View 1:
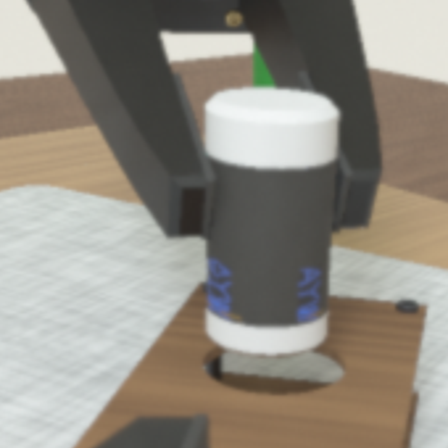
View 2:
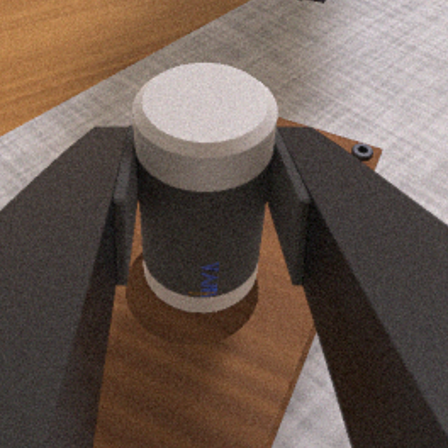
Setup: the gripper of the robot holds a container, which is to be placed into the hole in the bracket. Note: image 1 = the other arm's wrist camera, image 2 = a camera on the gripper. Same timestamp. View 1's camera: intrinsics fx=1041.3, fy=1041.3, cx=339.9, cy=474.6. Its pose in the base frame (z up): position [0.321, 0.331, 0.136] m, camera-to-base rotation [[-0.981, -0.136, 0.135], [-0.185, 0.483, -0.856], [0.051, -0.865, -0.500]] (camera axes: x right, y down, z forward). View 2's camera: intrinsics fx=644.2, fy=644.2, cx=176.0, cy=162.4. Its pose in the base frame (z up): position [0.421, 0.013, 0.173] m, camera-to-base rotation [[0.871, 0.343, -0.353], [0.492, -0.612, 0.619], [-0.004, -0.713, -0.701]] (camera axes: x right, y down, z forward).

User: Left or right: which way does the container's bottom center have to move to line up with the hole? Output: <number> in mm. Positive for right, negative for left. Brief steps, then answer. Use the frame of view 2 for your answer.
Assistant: Bottom at (200, 268), hole at (191, 285)
Gap along the axis ≈ 7.2 mm
Pushed straight in, it lands at (199, 284)
Its miss has a component of 7.8 px right
Scale that way ≈ 3.78 px/mm
Offset = 7.8 / 3.78 = 2.1 mm
Answer: -2.1
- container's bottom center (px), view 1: (266, 337)
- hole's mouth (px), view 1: (274, 363)
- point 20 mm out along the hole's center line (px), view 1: (275, 286)
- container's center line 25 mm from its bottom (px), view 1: (269, 236)
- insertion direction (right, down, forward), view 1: [-0.05, 0.86, 0.50]
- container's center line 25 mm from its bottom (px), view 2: (202, 203)
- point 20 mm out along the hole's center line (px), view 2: (192, 237)
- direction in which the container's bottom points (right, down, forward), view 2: [0.01, 0.71, 0.70]
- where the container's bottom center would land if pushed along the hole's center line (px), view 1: (266, 364)
